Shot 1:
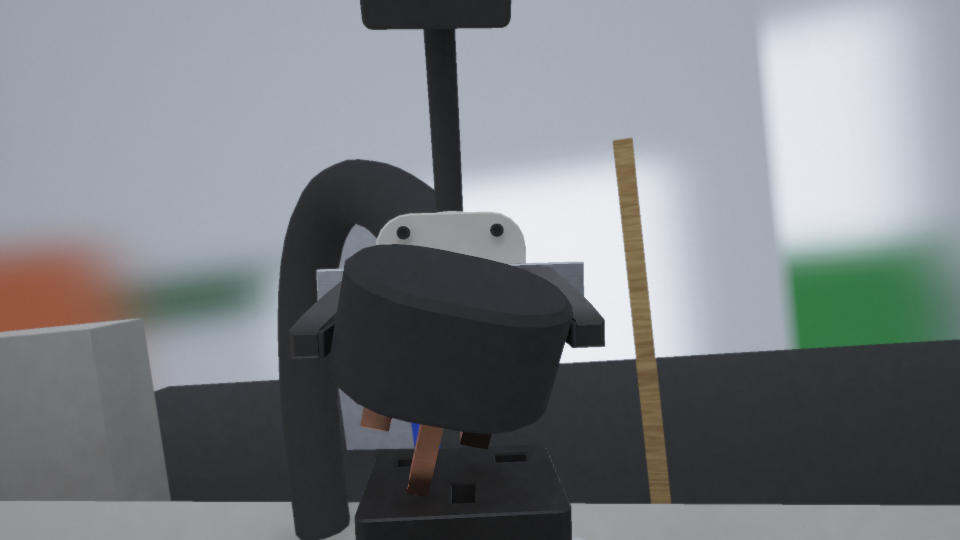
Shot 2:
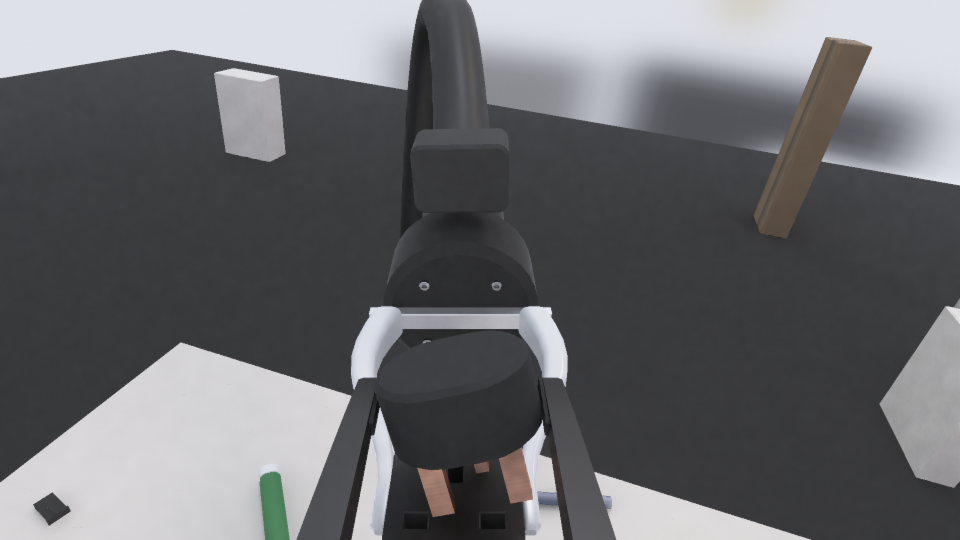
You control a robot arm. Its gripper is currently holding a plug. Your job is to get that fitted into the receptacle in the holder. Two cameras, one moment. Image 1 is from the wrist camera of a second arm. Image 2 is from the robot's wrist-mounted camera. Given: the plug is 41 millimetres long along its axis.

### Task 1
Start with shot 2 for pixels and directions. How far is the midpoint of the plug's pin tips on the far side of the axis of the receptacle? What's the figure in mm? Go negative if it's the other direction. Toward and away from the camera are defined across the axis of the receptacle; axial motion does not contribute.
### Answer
0.2
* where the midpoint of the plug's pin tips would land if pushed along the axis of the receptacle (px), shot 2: [482, 490]
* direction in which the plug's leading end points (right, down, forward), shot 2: [0.23, 0.93, 0.28]
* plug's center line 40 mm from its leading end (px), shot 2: [450, 362]
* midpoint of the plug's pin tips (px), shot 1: [421, 460]
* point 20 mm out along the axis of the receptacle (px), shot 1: [459, 381]
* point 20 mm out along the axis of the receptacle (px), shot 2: [453, 444]

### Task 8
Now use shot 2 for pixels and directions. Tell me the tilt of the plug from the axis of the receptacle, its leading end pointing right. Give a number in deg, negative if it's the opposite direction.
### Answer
13.4

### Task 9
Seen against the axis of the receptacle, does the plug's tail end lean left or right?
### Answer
left
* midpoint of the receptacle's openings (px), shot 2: [454, 490]

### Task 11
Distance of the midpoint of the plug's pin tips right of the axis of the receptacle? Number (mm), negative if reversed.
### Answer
8.4

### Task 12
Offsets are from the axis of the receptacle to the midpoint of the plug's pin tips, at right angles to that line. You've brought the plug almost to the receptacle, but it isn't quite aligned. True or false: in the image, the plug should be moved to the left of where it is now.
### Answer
True
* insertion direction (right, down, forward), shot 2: [0.00, 0.86, 0.51]
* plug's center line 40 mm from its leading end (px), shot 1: [461, 279]
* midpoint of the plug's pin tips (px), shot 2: [483, 481]
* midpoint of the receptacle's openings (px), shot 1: [462, 476]

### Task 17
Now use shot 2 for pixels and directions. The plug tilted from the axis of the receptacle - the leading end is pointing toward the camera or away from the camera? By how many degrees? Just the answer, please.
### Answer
toward, 14.1°
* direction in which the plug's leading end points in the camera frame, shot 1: [-0.21, 0.94, 0.28]
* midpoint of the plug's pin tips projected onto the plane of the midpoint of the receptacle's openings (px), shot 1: [422, 478]
